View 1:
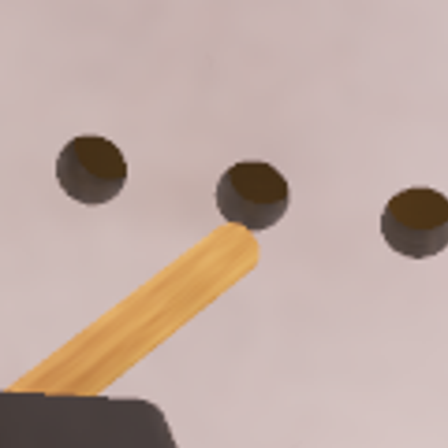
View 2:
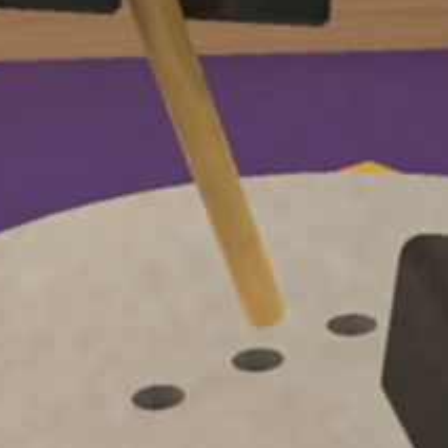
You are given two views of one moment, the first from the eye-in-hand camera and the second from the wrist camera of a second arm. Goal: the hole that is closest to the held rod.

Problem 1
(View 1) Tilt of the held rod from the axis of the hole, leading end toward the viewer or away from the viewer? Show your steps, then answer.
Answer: Leading end at (237, 246)
20 mm back along its center line: (95, 358)
If it were straight, that would be at (198, 338)
The difference has a component of 66.5 px away from the viewer
At about 13.58 px/mm, that's 66.5 / 13.58 = 4.9 mm
Its back end leans asin(4.9 / 20) = 14° that way, so its leading end points toward the viewer
Final answer: Toward
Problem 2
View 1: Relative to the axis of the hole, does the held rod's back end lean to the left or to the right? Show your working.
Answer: Leading end at (237, 246)
20 mm back along its center line: (95, 358)
If it were straight, that would be at (198, 338)
The difference has a component of 87.6 px to the left
At about 14.77 px/mm, that's 87.6 / 14.77 = 5.9 mm
Its back end leans asin(5.9 / 20) = 17° that way, so its leading end points to the right
Final answer: Left
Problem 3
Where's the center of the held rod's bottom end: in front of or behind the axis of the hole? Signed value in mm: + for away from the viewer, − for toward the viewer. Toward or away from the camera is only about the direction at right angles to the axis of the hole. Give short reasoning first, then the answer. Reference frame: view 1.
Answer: View 1: leading end at (237, 246), hole at (252, 196)
View 2: leading end at (266, 315), hole at (258, 360)
Let g be the gap along the axis, d the offset away from view 1's camera, and s the offset to the right in view 1
s ≈ 0.5 mm
In view 1 it looks 3.9 mm out along the axis: 0.31 g + 0.95 d - 0.01 s = 3.9
In view 2 it looks 4.6 mm out along the axis: 0.89 g - 0.43 d + 0.15 s = 4.6
Solving: g = 6.1 mm, d = 2.1 mm
Final answer: 2.1
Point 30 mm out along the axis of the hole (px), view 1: (193, 328)
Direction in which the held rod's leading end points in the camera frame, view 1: [0.59, -0.48, 0.65]
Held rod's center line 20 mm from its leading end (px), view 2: (216, 177)
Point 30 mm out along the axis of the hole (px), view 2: (238, 96)
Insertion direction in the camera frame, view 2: [0.12, 0.90, 0.42]
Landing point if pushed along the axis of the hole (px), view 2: (269, 366)
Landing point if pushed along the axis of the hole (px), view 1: (248, 222)
